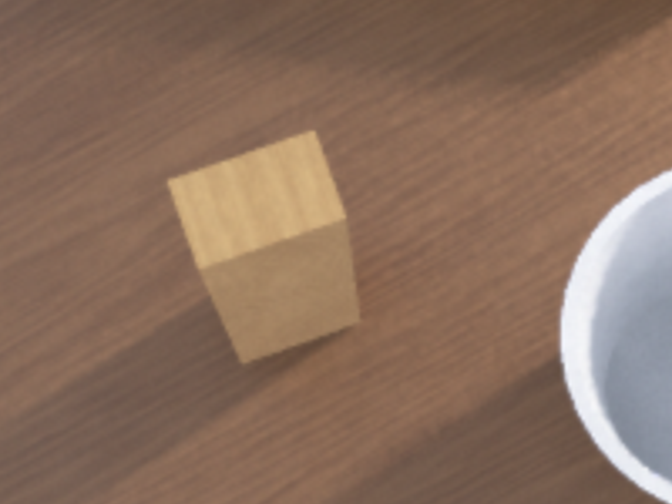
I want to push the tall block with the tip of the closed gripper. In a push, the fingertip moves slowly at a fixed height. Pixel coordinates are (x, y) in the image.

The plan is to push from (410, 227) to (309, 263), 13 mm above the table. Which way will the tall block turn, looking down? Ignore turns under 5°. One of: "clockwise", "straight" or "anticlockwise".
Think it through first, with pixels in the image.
In the image, it goes mostly left.
The center of mass is at (274, 259). Projected to the push's height, it's at (285, 296).
The push's line passes above the center of mass.
Pushing left, above the center of mass, turns it counterclockwise.
Answer: anticlockwise
